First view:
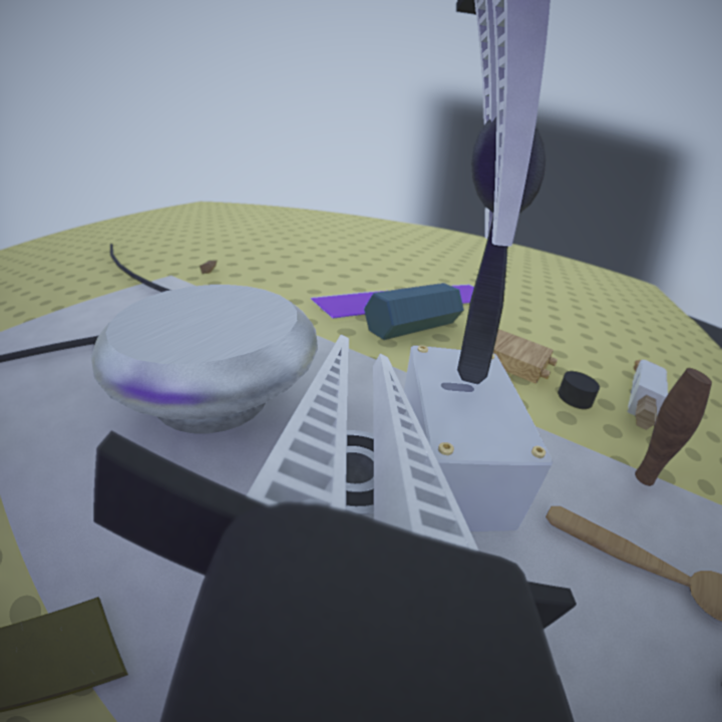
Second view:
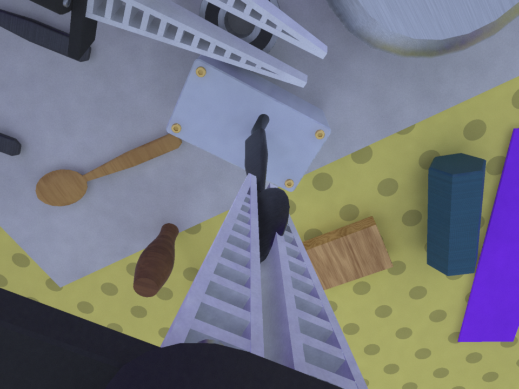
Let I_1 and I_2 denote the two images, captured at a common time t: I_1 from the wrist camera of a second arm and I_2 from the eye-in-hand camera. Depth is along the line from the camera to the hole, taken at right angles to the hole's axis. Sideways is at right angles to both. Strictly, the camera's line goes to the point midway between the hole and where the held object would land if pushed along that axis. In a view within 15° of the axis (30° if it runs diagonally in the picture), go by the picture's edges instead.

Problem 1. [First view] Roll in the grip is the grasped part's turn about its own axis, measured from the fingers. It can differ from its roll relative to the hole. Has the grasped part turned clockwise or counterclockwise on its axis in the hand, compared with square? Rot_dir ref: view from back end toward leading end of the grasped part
clockwise

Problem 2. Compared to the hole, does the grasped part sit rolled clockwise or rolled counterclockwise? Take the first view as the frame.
clockwise

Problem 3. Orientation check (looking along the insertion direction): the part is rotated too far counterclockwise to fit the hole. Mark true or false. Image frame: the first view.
False

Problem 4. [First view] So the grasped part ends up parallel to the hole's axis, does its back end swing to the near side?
yes

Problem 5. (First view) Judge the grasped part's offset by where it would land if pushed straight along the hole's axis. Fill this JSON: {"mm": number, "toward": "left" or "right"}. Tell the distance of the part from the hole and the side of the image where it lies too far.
{"mm": 4.7, "toward": "right"}

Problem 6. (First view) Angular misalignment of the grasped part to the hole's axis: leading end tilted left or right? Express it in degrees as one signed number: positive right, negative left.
1

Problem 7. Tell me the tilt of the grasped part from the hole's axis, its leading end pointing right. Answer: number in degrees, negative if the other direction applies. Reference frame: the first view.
1
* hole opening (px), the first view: [457, 387]
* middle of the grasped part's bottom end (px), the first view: [470, 381]
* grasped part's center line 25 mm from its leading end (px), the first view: [482, 326]
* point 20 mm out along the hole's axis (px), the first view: [467, 345]
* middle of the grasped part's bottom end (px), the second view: [254, 134]
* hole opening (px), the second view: [260, 126]
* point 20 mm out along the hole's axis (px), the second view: [258, 138]
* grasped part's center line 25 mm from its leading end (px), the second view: [255, 152]
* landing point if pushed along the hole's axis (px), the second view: [255, 132]
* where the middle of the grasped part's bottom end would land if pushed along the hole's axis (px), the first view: [468, 388]

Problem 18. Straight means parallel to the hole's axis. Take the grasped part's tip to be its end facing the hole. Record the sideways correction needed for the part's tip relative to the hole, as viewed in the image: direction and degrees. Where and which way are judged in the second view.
Right, 4°

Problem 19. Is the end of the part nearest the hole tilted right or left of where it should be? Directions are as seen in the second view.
left

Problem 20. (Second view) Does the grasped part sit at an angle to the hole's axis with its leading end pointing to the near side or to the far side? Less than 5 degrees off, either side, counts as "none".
none

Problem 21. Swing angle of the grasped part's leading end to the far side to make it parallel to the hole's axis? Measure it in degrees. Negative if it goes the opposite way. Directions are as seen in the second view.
1
